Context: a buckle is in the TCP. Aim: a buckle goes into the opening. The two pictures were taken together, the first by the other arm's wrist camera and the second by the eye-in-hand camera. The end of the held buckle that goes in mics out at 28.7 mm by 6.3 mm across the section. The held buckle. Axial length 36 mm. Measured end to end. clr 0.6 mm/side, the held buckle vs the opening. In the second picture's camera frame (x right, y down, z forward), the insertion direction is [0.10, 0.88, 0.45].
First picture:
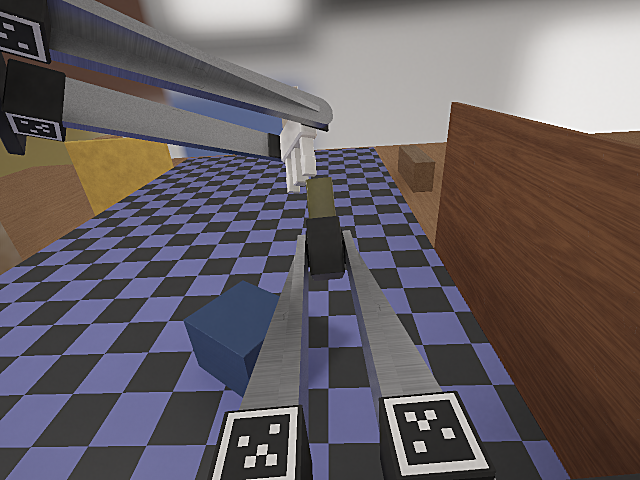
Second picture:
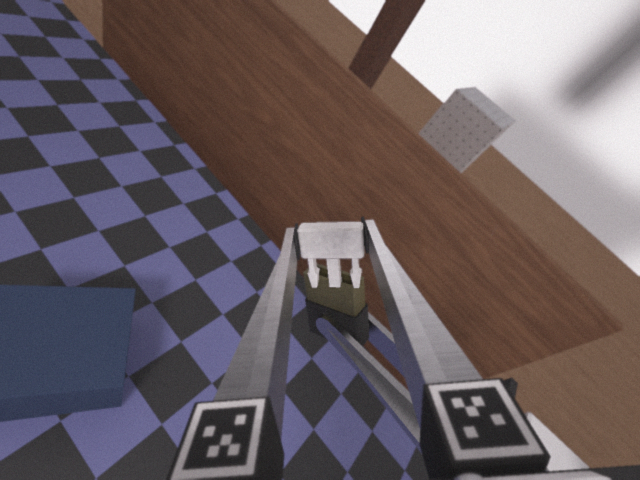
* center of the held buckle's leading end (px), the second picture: [335, 284]
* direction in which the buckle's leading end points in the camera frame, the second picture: [0.10, 0.88, 0.45]
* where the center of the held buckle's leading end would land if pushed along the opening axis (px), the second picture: [336, 286]
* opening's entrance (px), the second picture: [332, 274]

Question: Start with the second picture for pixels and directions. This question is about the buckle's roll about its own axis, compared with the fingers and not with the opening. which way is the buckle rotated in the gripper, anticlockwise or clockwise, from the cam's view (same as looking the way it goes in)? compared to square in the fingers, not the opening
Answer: clockwise
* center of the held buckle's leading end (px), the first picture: [301, 184]
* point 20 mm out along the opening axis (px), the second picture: [329, 244]

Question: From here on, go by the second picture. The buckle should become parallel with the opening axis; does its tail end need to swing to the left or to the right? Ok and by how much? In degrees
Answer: 0.0 degrees
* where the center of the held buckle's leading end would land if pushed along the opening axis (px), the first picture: [301, 187]
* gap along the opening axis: 1.6 mm

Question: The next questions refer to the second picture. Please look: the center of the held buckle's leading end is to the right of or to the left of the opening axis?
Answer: right

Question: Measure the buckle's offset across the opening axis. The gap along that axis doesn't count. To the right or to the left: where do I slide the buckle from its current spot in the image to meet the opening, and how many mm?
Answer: To the left, 1.2 mm
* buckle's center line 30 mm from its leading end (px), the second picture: [330, 235]
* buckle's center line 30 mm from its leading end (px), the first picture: [296, 130]

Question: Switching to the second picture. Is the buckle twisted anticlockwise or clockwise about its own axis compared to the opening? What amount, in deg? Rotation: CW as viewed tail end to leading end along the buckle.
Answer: anticlockwise, 25.2 degrees

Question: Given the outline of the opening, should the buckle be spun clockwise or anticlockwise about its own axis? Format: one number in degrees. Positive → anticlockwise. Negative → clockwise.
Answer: -25.2
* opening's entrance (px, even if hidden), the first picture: [319, 191]
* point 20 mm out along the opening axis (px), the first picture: [316, 156]

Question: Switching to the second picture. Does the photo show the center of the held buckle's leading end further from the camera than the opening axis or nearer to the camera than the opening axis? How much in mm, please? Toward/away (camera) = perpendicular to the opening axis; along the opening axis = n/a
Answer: nearer, 12.0 mm
